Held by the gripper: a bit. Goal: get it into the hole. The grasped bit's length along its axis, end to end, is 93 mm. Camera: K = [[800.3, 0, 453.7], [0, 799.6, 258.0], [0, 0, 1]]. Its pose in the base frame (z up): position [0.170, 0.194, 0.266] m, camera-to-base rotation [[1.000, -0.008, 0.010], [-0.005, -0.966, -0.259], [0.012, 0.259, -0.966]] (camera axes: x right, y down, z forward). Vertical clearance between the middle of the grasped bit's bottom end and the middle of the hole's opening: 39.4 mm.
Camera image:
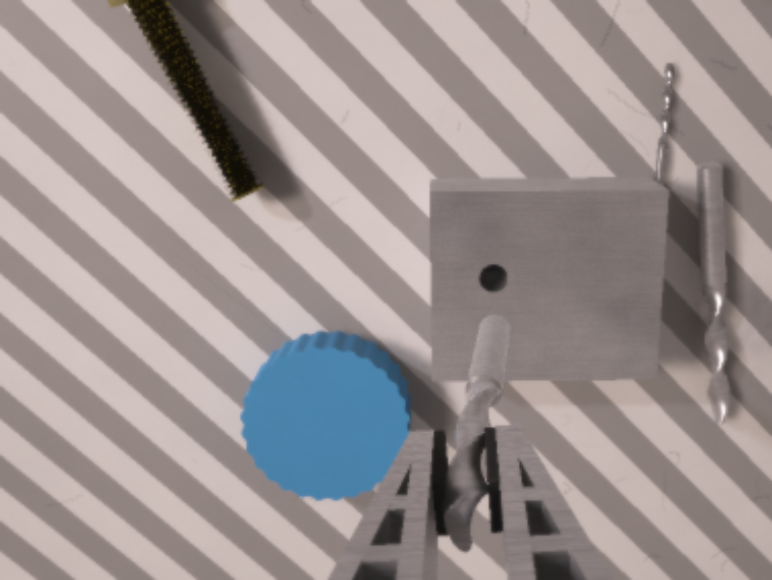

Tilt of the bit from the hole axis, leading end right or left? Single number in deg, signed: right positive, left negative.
7

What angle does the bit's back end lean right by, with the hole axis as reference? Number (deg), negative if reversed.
-7

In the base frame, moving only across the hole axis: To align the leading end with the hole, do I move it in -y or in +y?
+y

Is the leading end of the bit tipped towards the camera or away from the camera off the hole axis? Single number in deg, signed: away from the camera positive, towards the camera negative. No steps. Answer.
1

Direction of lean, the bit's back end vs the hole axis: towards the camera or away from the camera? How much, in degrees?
1° towards

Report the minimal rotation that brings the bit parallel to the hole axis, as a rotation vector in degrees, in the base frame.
[0, 7, 0]

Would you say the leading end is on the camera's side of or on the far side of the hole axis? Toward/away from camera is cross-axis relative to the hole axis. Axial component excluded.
far side

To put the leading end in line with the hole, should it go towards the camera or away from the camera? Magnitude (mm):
1.8 mm towards

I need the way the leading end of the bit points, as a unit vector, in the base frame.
[0.12, 0.00, -0.99]

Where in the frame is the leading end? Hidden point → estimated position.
(495, 328)

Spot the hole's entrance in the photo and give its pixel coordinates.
(493, 278)

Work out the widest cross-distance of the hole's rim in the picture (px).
29

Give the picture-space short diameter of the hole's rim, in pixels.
27

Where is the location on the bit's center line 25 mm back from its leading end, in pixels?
(488, 363)

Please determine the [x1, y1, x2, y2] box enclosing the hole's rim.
[479, 264, 507, 292]

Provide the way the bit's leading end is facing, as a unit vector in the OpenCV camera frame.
[0.11, -0.26, 0.96]

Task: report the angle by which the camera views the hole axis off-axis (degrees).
17

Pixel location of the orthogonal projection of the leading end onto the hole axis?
(502, 320)

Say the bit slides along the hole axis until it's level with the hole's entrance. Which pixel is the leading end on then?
(487, 285)
